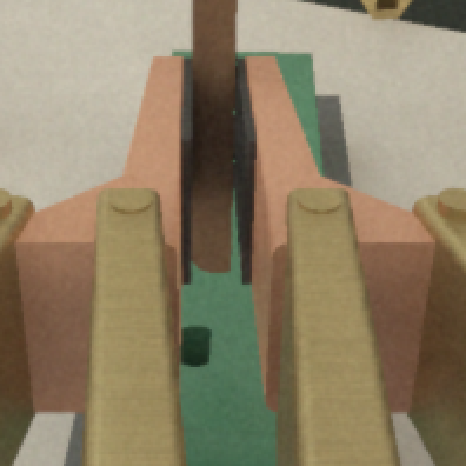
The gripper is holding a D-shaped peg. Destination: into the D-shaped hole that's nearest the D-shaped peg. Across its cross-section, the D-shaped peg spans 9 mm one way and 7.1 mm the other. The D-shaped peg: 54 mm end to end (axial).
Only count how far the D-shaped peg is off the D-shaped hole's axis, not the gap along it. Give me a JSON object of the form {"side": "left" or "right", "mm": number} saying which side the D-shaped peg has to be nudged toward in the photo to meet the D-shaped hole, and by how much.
{"side": "left", "mm": 4.4}
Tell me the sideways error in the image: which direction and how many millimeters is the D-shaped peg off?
Right, 4.4 mm
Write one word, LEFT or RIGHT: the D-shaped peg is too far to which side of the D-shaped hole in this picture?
RIGHT
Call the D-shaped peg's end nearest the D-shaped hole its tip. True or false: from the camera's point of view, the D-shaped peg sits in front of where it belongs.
False
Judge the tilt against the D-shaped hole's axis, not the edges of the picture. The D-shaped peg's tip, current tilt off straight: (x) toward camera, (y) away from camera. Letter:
x
